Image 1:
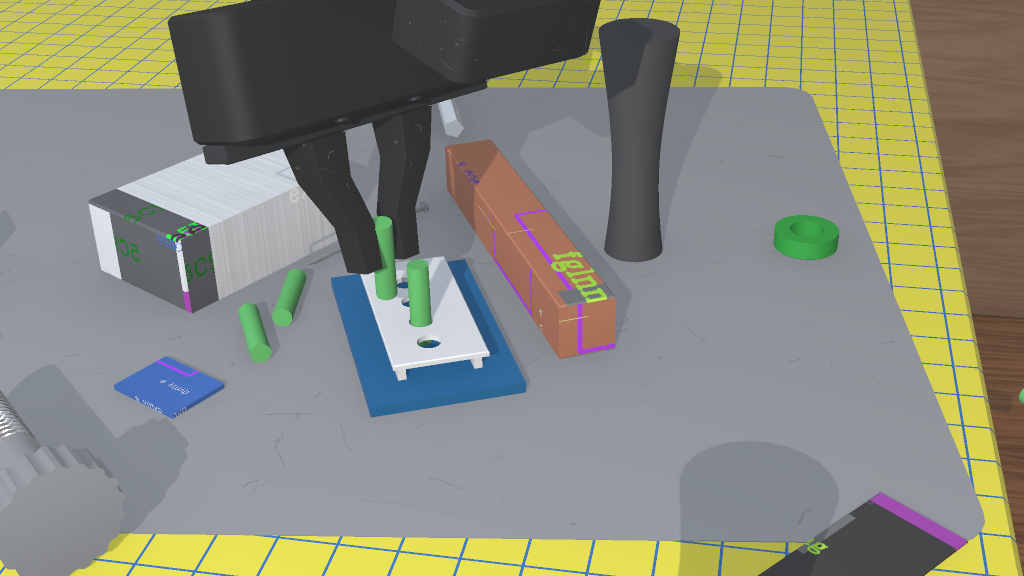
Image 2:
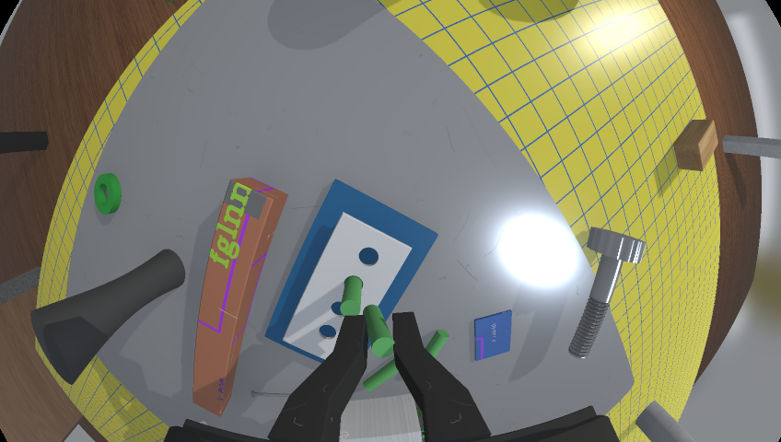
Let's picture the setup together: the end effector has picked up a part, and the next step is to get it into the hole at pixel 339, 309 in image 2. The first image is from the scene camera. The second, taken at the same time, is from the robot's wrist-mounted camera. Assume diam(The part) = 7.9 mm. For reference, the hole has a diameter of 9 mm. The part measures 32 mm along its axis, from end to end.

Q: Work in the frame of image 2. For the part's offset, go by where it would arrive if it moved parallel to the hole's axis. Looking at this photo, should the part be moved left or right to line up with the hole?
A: It should be moved left.
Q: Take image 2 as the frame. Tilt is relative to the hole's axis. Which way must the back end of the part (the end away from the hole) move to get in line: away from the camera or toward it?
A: Away from the camera
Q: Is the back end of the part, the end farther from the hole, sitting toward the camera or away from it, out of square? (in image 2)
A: Toward the camera
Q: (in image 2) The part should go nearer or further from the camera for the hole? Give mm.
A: Further, 6.5 mm.
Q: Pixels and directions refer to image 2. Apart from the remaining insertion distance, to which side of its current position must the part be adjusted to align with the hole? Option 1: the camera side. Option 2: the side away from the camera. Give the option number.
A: 2
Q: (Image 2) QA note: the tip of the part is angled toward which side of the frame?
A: Left
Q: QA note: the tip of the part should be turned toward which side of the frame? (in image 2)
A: Right
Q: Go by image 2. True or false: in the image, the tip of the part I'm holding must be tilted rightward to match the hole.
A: True
